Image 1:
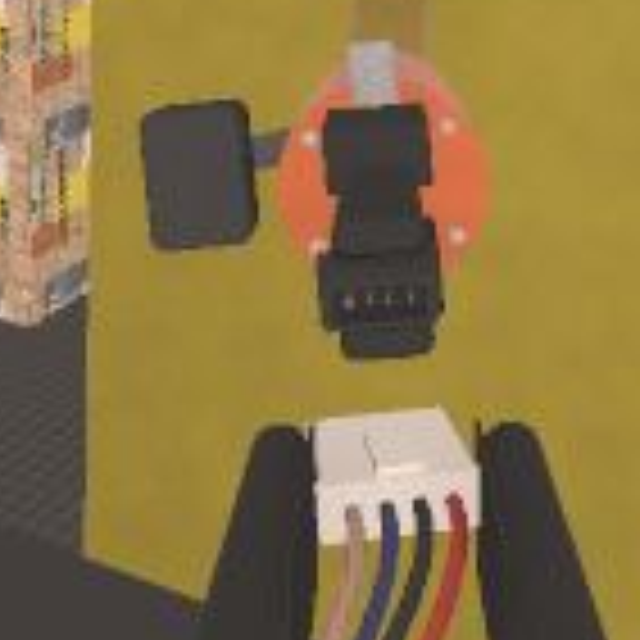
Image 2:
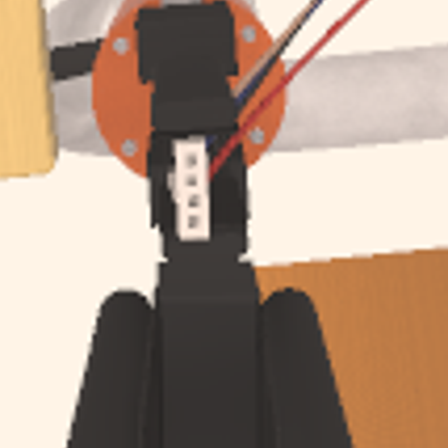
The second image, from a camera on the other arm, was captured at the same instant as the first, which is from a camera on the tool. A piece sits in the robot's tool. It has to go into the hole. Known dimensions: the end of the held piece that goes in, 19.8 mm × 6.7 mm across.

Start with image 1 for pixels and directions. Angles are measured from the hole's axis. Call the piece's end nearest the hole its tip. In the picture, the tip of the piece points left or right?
left
